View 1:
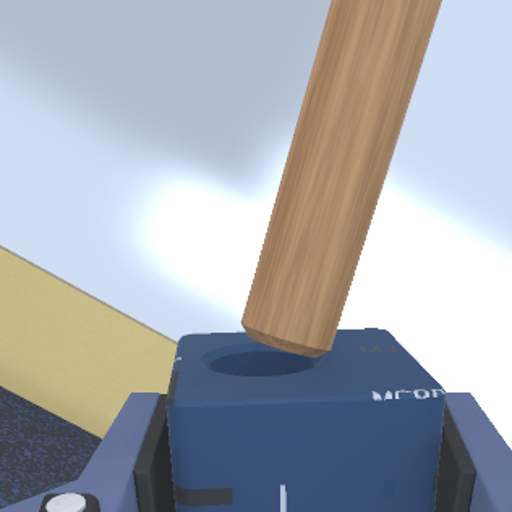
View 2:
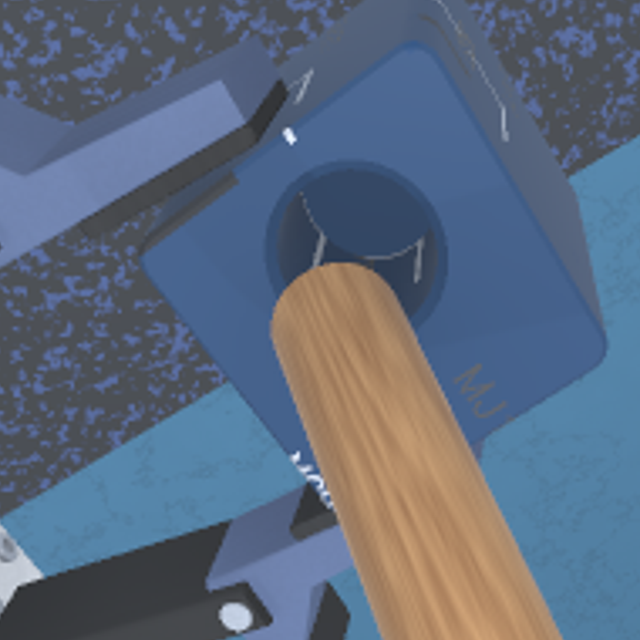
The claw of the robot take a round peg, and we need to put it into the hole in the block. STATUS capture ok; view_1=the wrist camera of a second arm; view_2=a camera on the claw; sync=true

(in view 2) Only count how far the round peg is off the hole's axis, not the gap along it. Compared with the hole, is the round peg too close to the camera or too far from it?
Too far

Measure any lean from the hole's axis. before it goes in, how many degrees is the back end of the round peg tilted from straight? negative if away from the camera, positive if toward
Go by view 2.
-7°

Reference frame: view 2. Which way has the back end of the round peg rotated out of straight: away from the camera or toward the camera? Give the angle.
Away from the camera, 7°

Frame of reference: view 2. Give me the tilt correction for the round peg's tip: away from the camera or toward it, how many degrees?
Away from the camera, 7°

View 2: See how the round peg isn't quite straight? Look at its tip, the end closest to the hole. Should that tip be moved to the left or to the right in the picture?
Right

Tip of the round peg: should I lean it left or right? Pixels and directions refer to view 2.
Right.

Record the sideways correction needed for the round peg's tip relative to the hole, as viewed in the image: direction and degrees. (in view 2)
Right, 19°

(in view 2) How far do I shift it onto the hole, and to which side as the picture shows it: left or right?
1.2 mm to the right

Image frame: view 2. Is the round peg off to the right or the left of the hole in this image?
The left

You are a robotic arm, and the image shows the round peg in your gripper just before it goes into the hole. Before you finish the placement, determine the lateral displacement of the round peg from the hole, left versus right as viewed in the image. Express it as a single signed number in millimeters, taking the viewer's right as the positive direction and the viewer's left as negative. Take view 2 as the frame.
-1.2 mm
